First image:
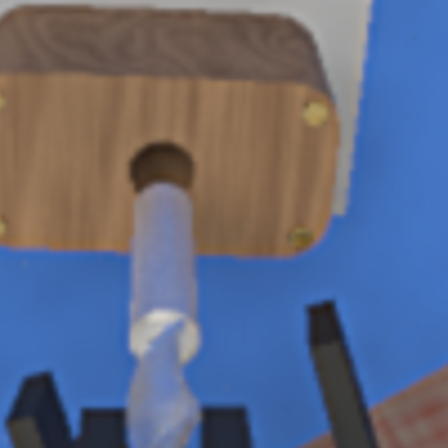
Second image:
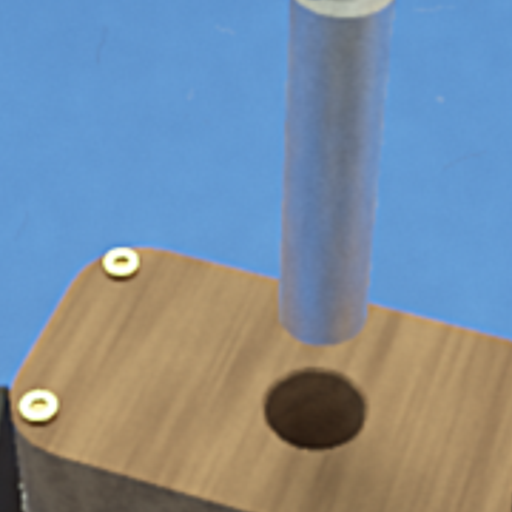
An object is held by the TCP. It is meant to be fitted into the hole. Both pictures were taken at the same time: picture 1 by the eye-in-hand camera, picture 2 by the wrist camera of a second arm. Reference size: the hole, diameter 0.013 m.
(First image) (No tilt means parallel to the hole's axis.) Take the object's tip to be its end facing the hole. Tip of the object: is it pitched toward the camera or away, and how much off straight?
Away, 3°
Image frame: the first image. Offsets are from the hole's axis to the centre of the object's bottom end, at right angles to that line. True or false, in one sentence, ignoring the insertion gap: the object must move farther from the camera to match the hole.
True, it must move farther from the camera.
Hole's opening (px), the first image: [162, 172]
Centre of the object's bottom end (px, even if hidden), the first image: [163, 207]
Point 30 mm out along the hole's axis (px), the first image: [163, 248]
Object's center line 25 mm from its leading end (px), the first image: [163, 271]
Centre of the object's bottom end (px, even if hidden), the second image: [321, 320]
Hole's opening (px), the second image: [315, 408]
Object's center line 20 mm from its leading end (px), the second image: [329, 195]
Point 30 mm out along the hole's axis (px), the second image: [324, 242]
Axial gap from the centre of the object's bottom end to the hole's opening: 16 mm
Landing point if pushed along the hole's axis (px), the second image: [317, 404]
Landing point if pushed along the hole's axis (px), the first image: [162, 169]
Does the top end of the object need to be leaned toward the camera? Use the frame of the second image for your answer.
Yes
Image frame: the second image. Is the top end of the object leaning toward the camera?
No
